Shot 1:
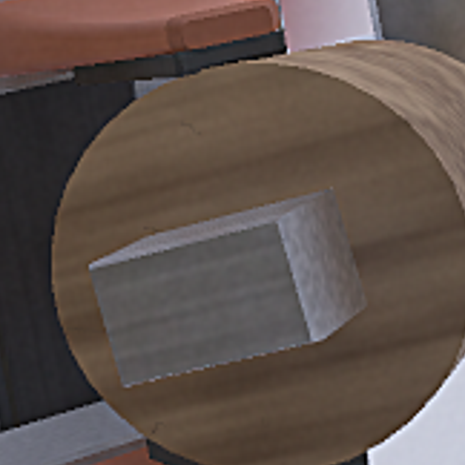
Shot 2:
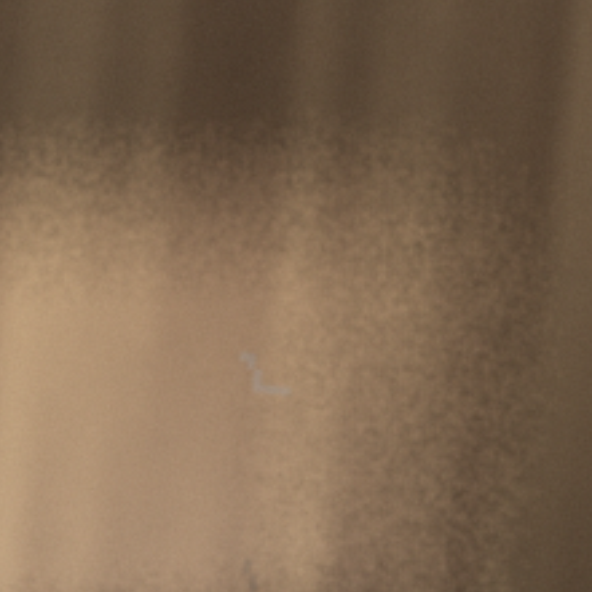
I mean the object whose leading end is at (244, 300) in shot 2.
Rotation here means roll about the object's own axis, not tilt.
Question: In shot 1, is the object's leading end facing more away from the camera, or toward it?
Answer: Toward
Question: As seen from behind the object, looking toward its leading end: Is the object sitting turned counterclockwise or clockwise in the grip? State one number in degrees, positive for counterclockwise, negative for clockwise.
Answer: -6
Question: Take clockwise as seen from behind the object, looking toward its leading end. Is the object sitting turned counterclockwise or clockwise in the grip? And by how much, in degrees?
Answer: Clockwise, 6 degrees
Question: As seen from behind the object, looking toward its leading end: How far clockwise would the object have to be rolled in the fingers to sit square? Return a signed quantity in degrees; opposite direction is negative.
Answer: -6
